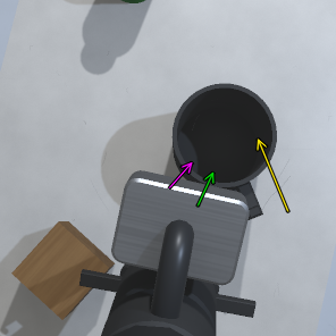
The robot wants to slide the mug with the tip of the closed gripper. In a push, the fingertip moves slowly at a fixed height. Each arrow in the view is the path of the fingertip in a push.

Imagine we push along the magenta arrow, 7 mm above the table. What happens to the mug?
It slides, and turns clockwise by about 10° (seen from above).
